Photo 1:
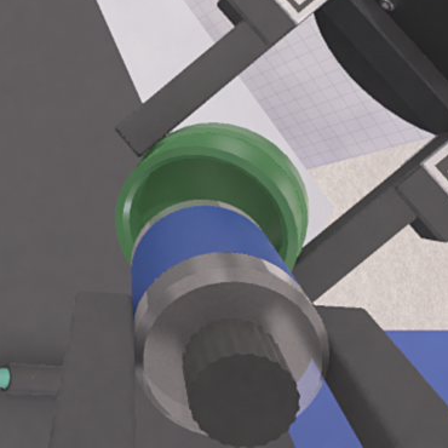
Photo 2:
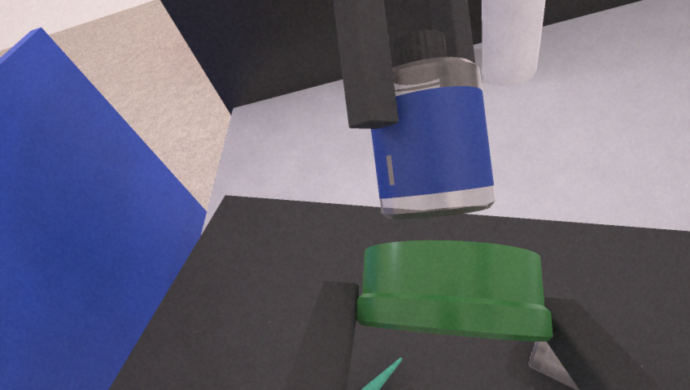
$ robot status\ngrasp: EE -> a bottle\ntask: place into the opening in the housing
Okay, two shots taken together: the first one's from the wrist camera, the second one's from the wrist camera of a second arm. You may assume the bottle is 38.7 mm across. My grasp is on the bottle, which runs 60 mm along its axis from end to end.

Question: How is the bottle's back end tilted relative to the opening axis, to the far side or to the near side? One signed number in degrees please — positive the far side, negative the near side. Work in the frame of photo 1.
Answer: -13
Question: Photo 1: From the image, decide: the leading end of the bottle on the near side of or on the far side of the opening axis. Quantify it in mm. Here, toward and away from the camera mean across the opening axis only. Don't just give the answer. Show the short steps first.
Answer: Photo 1: leading end at (199, 262), opening at (199, 233)
Photo 2: leading end at (437, 212), opening at (447, 256)
Let g be the gap along the axis, d the offset away from photo 1's camera, and s the offset to the right in photo 1
s ≈ 3.9 mm
In photo 1 it looks 7.3 mm out along the axis: 0.48 g + 0.88 d - 0.02 s = 7.3
In photo 2 it looks 15.3 mm out along the axis: 0.99 g - 0.13 d + 0.09 s = 15.3
Solving: g = 15.1 mm, d = 0.1 mm
Answer: 0.1 mm to the far side
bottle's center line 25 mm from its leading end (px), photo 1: (213, 305)
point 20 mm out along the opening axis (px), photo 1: (182, 262)
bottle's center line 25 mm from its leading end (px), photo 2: (428, 141)
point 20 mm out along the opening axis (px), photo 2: (446, 200)
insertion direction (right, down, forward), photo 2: [-0.08, 0.95, -0.30]
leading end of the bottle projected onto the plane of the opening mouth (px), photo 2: (437, 255)
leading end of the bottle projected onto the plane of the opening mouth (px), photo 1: (211, 239)
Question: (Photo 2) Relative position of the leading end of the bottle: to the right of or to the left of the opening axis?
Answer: left
